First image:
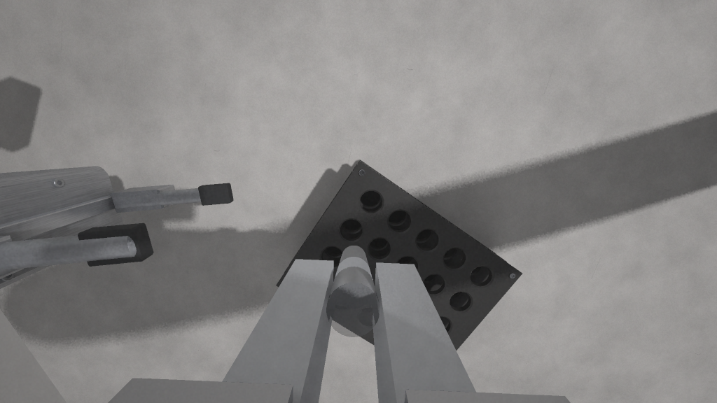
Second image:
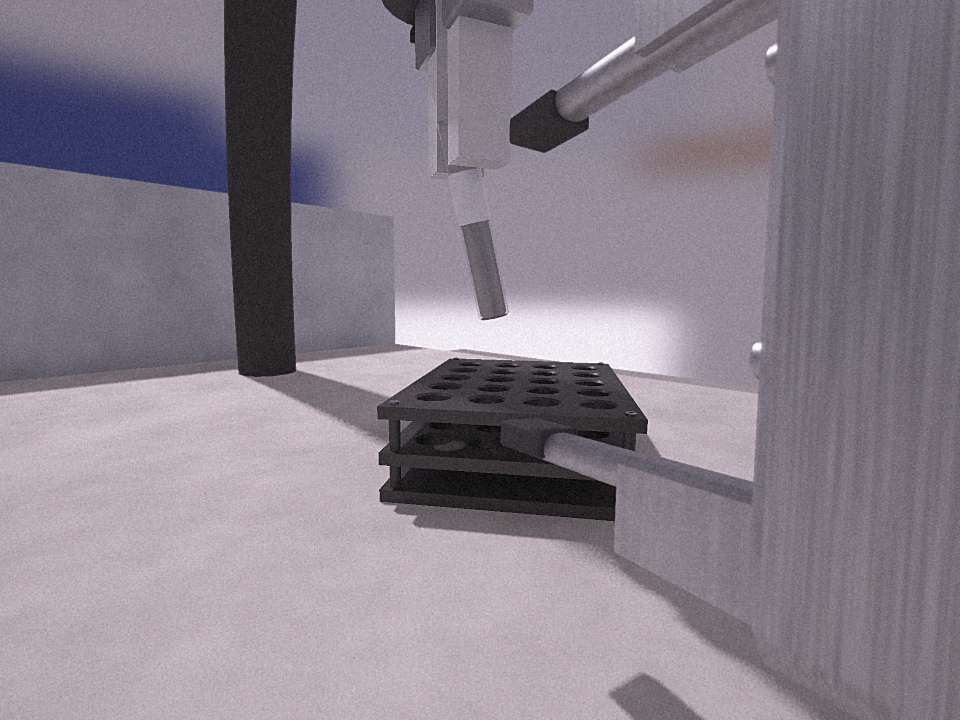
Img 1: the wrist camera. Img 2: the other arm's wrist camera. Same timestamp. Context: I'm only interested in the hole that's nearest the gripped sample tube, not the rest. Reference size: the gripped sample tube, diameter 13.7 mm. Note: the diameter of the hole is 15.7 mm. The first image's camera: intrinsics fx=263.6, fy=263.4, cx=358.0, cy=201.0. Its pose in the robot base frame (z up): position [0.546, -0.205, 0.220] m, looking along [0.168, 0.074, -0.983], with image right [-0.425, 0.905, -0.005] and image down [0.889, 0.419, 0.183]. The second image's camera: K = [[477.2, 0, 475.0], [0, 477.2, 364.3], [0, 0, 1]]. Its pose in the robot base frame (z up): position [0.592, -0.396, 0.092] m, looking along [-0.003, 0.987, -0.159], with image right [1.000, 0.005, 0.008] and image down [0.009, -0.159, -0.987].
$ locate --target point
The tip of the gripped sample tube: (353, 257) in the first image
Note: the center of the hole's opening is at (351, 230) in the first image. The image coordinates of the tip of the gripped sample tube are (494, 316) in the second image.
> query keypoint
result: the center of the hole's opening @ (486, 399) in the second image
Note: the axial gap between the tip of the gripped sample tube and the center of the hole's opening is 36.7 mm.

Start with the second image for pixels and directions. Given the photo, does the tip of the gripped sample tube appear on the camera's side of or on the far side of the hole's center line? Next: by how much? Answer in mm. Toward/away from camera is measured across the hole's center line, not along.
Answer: Far side, 4.3 mm
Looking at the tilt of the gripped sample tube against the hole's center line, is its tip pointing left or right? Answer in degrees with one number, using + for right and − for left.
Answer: 12.5
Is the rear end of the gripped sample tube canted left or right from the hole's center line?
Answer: Left
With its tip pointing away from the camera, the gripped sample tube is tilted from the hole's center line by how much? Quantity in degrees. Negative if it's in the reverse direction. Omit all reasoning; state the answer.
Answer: 5.0
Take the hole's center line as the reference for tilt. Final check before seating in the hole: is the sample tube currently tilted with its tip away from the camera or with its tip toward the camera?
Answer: It is tilted with its tip 5.0° away from the camera.
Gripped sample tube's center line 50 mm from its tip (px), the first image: (353, 279)
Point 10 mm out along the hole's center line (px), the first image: (350, 235)
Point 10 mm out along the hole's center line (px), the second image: (486, 377)
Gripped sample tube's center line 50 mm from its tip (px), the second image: (470, 201)
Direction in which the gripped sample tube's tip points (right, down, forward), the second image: [0.21, 0.95, 0.23]
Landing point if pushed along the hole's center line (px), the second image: (493, 397)
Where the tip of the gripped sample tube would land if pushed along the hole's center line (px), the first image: (354, 236)
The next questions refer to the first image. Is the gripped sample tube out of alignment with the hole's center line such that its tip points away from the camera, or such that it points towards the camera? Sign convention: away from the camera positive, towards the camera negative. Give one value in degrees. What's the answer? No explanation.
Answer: 13.4
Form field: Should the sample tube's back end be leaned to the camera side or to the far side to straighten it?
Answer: The back end should be leaned 13.4° to the far side.
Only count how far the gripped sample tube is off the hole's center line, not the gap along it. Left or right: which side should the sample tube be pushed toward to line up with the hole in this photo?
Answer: left
